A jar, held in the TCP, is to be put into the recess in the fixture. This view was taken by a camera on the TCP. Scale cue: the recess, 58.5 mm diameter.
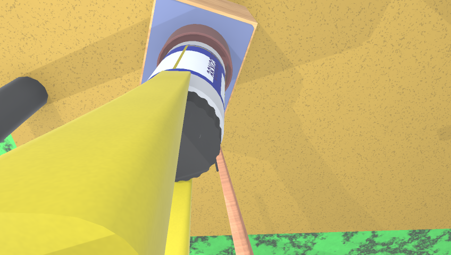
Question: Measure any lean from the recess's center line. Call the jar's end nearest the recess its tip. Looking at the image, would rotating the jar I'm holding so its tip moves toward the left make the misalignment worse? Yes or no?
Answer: No

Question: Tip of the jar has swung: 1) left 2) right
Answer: 2
